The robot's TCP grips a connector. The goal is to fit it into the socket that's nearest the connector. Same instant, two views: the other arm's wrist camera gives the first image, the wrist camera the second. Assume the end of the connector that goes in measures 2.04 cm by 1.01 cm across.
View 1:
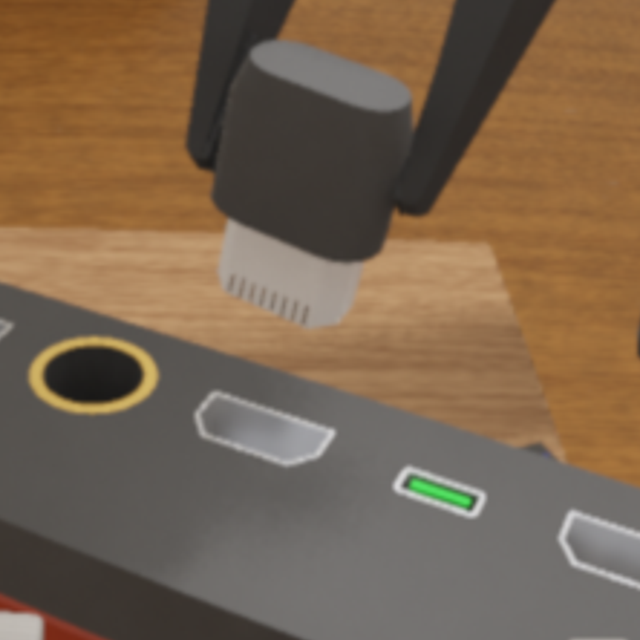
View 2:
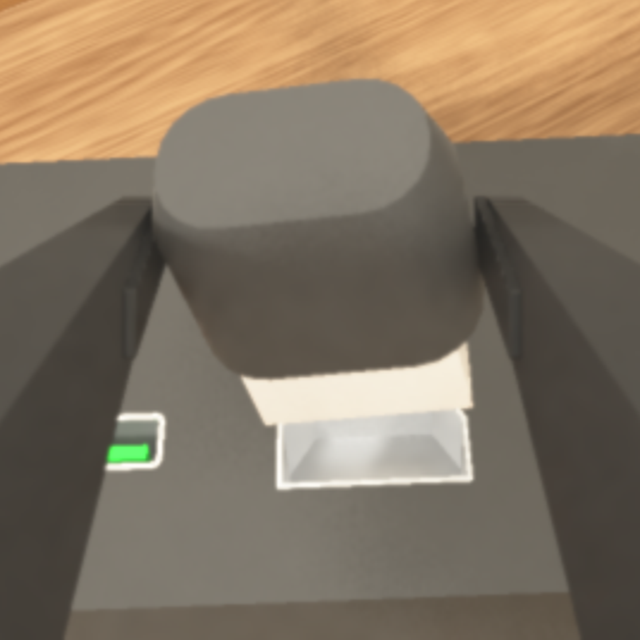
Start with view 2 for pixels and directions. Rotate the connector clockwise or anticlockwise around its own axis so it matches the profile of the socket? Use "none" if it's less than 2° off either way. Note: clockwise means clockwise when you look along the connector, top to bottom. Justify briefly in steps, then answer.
Across its bottom, its midline runs from (267, 374) to (468, 356)
Matched to the socket, that would run from (267, 376) to (468, 355)
So it's rolled about 1° clockwise
So: none
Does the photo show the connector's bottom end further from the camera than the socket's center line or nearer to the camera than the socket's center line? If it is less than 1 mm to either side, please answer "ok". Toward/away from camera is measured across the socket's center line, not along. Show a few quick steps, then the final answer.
View 2: bottom at (367, 365), socket at (372, 431)
View 1: bottom at (279, 295), socket at (259, 430)
Let g be the gap along the axis, d the offset away from view 2's camera, and s the offset to the right in view 2
s ≈ -0.1 mm
In view 2 it looks 5.9 mm out along the axis: 0.39 g + 0.92 d = 5.9
In view 1 it looks 20.7 mm out along the axis: 0.78 g - 0.58 d + 0.21 s = 20.7
Solving: g = 23.8 mm, d = -3.7 mm
So: Nearer
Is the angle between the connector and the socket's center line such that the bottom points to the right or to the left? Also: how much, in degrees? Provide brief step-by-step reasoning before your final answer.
Bottom at (367, 365)
30 mm back along its center line: (309, 202)
If it were straight, that would be at (355, 198)
The difference has a component of 46.2 px to the left
At about 11.68 px/mm, that's 46.2 / 11.68 = 4.0 mm
Its top leans asin(4.0 / 30) = 8° that way, so its bottom points to the right
So: 8° right
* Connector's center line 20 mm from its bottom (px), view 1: (305, 183)
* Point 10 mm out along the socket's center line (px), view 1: (263, 380)
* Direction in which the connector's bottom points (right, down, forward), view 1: [-0.12, 0.75, 0.65]
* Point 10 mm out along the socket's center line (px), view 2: (369, 391)
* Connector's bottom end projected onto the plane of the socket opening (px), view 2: (374, 465)
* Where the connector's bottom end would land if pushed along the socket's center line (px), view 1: (268, 418)
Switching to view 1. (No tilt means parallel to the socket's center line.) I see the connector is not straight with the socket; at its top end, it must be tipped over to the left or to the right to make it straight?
It must be tipped to the left.
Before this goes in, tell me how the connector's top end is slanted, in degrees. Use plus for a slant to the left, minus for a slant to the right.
-7°
